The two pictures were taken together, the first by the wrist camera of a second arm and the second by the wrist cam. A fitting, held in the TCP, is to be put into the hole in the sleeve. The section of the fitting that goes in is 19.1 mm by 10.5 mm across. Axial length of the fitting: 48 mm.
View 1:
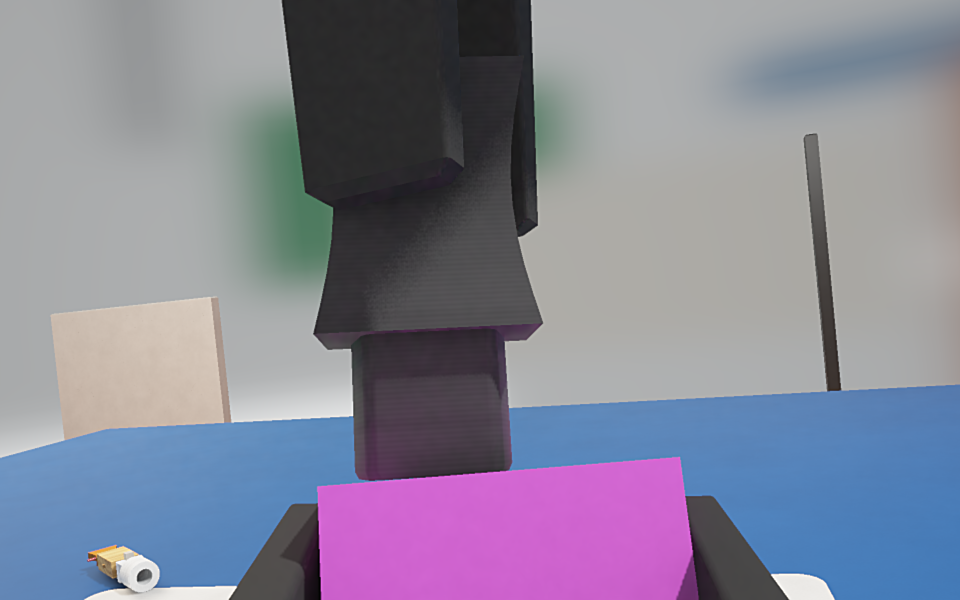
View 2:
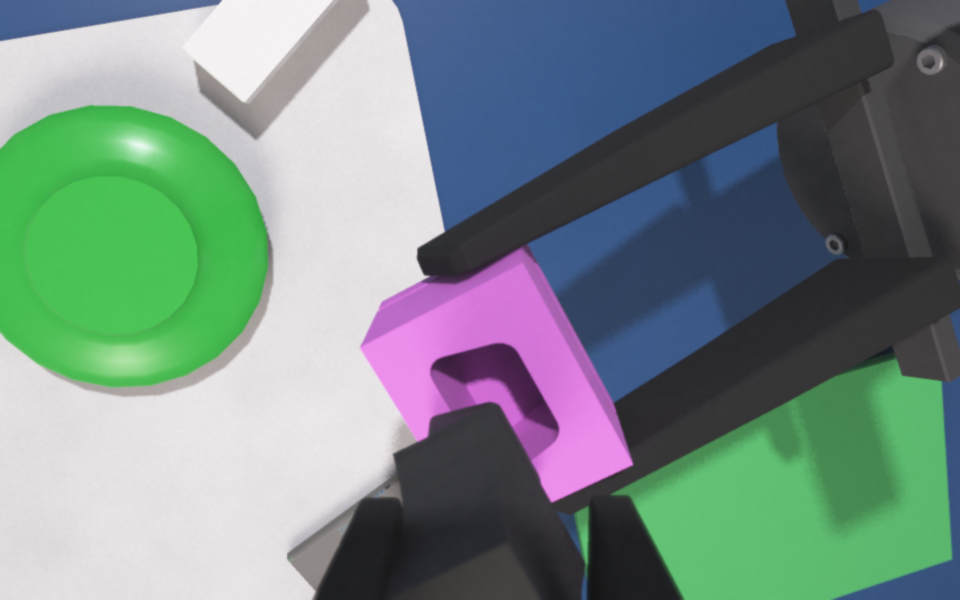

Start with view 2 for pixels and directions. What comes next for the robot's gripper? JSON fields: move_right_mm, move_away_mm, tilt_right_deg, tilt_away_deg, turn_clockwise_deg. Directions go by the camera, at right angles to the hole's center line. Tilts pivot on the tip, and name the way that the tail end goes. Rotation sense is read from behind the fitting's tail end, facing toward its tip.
{"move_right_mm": 1.3, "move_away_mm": -7.5, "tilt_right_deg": -2, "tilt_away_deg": 2, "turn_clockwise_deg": -1}
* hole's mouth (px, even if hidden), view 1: (489, 474)
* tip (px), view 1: (435, 475)
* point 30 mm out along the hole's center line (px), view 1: (468, 218)
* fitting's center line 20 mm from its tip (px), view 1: (427, 306)
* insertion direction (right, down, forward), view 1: [0.08, 0.97, -0.22]
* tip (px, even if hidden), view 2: (488, 454)
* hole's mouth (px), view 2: (498, 407)
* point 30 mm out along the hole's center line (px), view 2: (497, 520)
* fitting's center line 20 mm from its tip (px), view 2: (492, 525)
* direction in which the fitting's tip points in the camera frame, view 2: [-0.01, -0.25, 0.97]
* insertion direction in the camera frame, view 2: [0.02, -0.29, 0.96]
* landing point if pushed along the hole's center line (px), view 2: (488, 453)
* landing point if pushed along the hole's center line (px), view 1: (435, 479)
